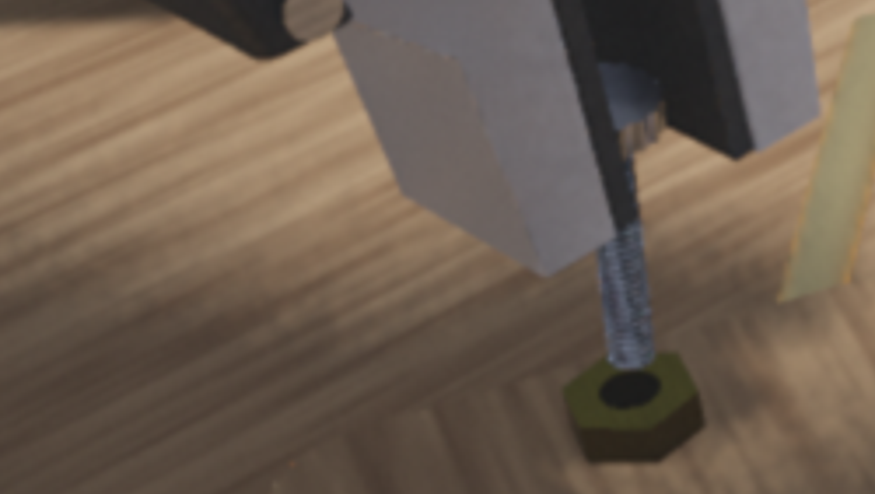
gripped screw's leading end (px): (631, 356)
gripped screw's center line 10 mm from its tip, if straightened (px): (611, 261)
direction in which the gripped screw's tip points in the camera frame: [-0.04, 0.75, 0.66]

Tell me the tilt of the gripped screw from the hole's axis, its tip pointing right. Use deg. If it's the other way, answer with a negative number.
-4

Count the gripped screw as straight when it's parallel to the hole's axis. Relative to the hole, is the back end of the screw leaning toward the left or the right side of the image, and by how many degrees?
Toward the right side, 4 degrees

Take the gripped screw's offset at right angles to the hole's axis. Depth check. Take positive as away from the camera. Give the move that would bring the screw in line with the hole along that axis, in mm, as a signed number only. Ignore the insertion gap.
+1

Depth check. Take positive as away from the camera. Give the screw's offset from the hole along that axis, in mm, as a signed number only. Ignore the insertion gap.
-1
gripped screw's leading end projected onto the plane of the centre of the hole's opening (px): (640, 396)
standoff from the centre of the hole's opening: 4 mm
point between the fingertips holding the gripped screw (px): (612, 153)
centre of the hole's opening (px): (629, 389)

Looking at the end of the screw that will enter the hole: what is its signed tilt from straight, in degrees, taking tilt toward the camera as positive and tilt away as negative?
-3°
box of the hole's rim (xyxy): [598, 370, 661, 409]
